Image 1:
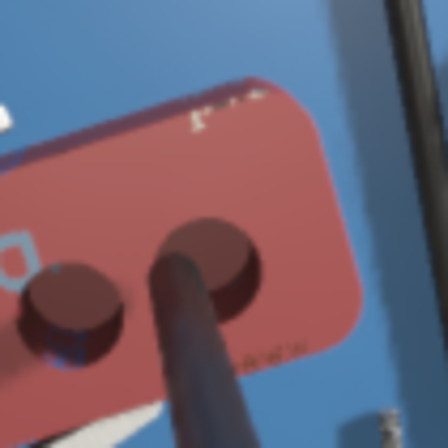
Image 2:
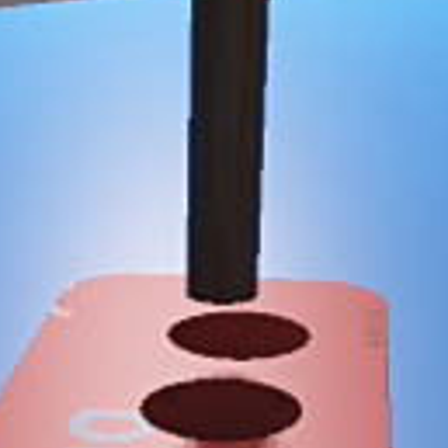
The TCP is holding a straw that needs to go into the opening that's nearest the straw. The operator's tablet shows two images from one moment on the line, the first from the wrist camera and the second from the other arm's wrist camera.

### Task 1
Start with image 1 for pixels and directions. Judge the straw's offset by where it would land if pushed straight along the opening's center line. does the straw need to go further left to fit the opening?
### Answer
no
